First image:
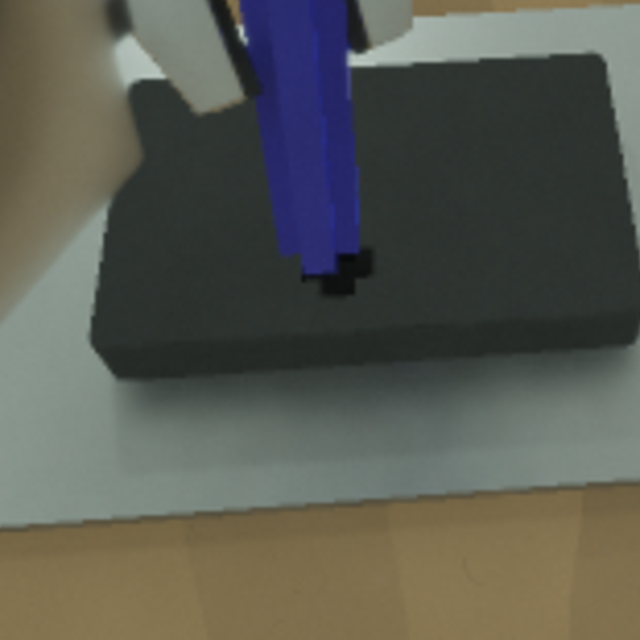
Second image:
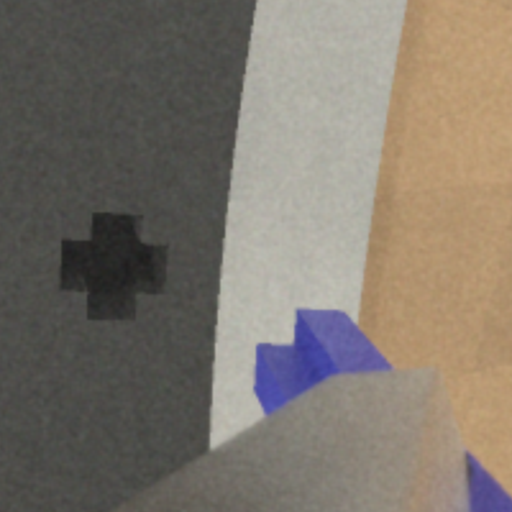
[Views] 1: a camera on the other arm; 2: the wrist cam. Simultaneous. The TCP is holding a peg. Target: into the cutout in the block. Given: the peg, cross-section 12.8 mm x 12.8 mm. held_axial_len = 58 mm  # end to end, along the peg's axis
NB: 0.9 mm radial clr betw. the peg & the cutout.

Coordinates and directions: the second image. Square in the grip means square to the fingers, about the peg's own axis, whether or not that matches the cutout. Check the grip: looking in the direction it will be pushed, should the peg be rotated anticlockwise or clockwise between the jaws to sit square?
It should be rotated anticlockwise between the jaws.
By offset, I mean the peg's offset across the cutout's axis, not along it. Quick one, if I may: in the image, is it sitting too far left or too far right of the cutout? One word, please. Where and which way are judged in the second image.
right
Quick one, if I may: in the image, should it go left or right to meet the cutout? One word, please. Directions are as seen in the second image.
left
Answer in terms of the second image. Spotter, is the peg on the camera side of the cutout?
No
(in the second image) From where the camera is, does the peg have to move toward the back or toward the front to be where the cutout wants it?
front
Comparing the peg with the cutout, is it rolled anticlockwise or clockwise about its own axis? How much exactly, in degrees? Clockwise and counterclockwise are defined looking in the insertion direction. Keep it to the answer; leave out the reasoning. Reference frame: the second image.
0°
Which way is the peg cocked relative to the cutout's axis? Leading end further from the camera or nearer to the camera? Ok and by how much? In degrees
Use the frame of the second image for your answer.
7° further
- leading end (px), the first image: (321, 244)
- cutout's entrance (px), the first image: (337, 264)
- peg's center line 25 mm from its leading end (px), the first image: (309, 139)
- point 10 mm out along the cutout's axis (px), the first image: (331, 238)
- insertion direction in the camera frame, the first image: [0.01, 0.55, 0.84]
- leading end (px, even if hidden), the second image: (313, 366)
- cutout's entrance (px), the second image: (114, 267)
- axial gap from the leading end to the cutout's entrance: 35.6 mm
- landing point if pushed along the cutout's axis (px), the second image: (232, 260)
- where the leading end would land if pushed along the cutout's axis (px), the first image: (346, 338)
